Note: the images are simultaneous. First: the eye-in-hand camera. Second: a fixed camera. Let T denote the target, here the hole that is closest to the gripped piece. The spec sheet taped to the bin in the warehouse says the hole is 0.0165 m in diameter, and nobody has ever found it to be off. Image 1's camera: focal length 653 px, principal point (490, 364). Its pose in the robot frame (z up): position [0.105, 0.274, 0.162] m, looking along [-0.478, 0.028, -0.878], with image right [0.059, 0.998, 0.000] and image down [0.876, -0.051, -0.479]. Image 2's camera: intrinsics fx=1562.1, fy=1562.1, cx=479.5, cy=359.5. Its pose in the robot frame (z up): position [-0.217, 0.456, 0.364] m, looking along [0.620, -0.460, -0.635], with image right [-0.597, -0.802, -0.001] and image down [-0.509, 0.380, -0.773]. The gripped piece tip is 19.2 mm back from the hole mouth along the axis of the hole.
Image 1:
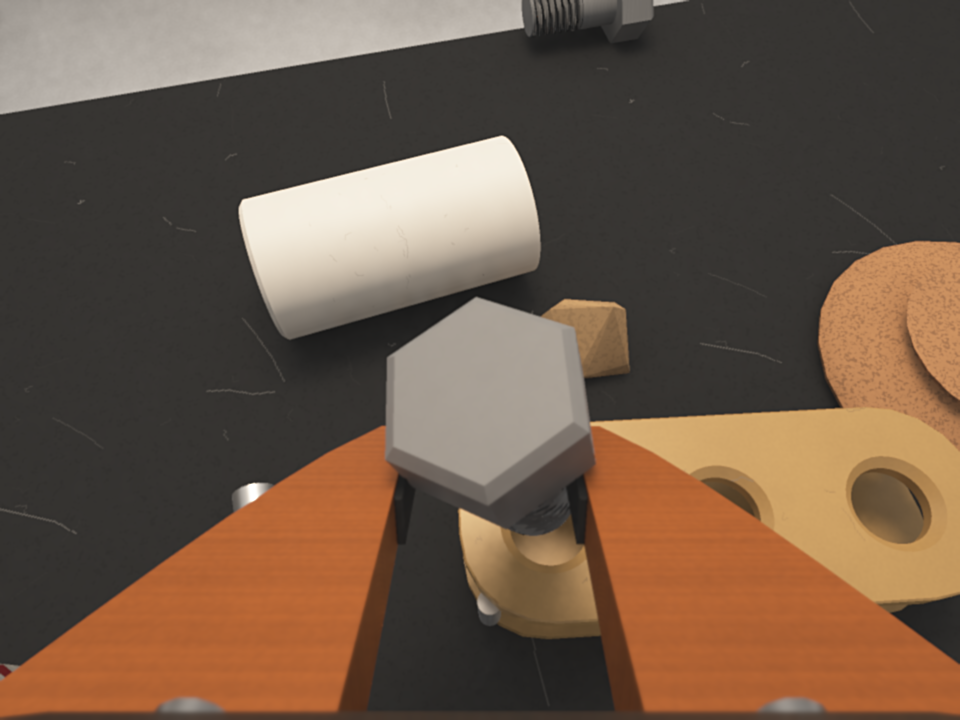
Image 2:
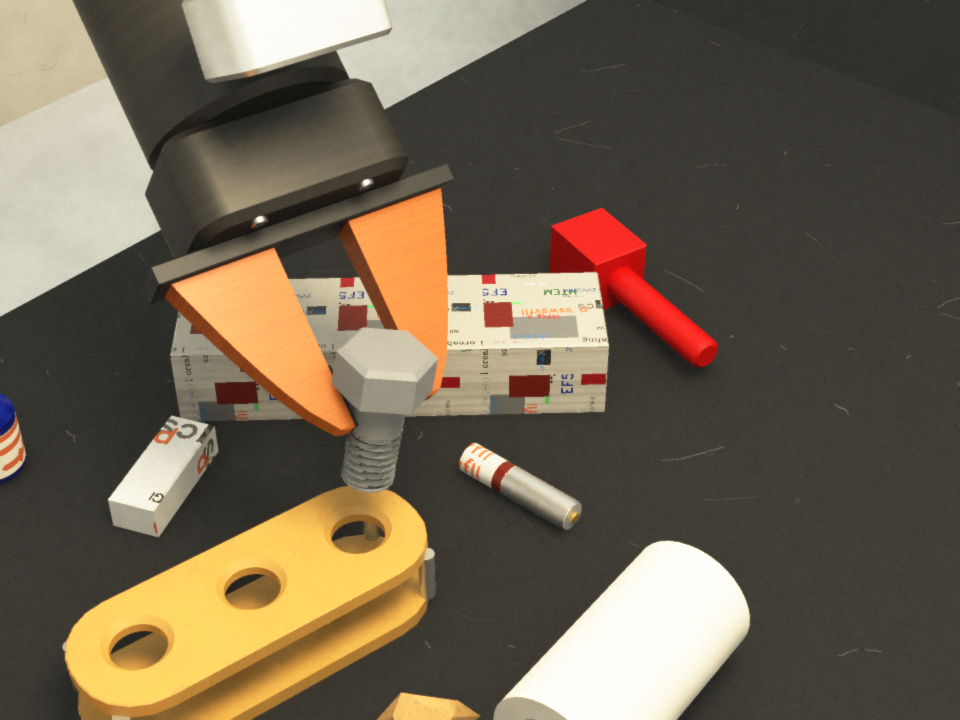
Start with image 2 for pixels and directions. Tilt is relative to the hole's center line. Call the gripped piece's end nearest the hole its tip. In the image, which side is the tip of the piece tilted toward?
Left
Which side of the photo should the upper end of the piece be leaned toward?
The left.
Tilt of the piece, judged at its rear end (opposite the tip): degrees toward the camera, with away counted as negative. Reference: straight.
-5.9°
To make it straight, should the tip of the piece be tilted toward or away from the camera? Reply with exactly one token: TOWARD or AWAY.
AWAY
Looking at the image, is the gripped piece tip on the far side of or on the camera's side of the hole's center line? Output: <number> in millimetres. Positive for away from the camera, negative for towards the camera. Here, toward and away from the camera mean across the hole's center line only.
1.9
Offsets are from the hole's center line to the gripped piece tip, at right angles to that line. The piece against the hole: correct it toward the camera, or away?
toward the camera
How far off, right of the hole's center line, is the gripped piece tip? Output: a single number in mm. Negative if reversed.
3.9
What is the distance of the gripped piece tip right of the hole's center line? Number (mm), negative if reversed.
3.9
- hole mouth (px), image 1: (549, 522)
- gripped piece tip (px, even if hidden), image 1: (534, 493)
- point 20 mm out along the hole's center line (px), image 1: (558, 492)
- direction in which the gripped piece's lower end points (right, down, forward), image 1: [0.21, 0.46, 0.86]
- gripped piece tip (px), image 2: (367, 477)
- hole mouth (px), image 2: (357, 529)
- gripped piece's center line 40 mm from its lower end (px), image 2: (386, 364)
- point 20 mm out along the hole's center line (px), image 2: (354, 480)
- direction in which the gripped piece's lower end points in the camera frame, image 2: [-0.17, 0.83, 0.53]
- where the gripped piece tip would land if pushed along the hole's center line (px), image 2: (370, 523)
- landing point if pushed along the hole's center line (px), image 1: (528, 522)
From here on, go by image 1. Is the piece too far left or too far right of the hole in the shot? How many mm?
Left, 4.2 mm
